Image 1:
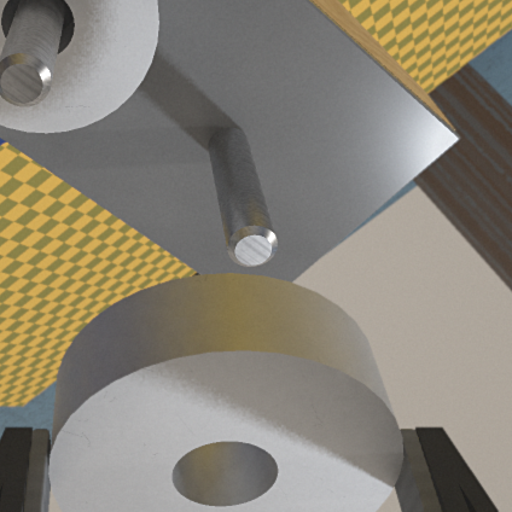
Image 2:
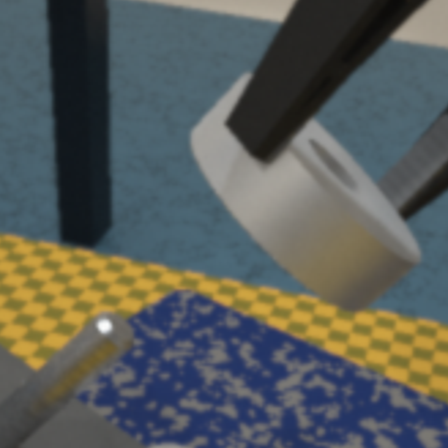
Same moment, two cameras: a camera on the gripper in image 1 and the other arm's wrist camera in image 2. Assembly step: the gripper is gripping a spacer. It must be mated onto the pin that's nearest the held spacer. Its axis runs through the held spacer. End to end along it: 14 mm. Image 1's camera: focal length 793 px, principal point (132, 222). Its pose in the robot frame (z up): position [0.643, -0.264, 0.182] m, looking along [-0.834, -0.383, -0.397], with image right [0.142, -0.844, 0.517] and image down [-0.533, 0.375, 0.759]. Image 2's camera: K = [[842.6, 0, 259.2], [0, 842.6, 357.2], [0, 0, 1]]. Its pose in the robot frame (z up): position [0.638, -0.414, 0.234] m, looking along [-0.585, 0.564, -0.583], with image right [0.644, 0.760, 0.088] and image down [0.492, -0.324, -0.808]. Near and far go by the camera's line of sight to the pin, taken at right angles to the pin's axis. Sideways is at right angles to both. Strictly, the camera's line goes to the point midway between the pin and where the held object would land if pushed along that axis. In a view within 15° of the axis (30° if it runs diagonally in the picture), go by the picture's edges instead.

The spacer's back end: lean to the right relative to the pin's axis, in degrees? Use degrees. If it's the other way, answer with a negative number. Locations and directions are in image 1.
-1
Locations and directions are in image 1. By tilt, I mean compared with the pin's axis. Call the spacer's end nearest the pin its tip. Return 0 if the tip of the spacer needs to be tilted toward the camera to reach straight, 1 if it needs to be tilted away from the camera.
1
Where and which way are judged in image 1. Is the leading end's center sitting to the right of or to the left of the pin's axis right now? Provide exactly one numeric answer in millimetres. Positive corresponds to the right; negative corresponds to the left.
-11
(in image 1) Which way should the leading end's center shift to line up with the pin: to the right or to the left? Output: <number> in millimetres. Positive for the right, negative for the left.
11
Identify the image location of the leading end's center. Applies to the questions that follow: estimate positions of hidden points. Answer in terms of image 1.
(214, 393)
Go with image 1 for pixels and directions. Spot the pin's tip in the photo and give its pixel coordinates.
(253, 250)
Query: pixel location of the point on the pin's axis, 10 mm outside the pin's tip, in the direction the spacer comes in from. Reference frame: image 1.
(261, 282)
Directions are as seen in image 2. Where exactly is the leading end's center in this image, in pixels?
(282, 219)
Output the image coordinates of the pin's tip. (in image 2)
(120, 326)
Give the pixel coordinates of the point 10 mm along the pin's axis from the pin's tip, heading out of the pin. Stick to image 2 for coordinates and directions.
(154, 296)
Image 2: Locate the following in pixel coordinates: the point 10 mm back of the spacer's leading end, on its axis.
(319, 183)
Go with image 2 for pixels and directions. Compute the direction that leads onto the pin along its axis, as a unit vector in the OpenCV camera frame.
[-0.72, 0.57, 0.39]
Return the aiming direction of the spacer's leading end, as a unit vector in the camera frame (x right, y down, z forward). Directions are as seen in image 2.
[-0.69, 0.62, 0.37]
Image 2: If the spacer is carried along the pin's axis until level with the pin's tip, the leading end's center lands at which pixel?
(153, 330)
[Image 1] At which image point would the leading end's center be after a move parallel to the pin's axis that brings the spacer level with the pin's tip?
(196, 251)
